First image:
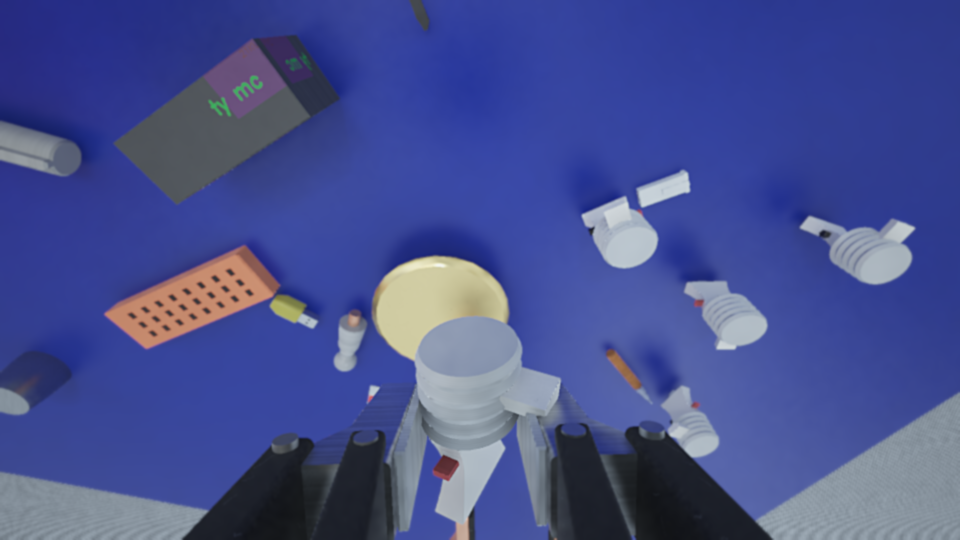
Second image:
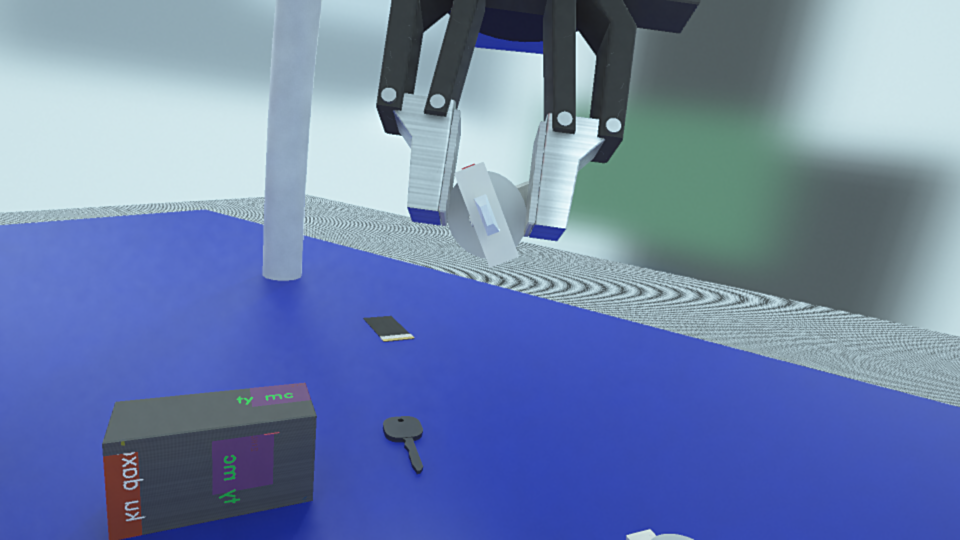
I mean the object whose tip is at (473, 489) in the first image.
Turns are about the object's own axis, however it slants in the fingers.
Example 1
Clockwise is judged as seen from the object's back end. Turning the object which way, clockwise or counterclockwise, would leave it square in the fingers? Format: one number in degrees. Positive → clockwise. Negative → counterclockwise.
-28
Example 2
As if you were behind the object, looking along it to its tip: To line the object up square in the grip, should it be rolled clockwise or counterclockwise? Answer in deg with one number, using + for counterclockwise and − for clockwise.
28
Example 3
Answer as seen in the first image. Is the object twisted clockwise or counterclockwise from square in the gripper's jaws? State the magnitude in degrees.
clockwise, 28°
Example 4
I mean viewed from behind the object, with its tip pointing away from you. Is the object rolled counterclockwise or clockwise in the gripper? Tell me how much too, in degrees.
clockwise, 28°
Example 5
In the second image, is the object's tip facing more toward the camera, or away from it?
toward
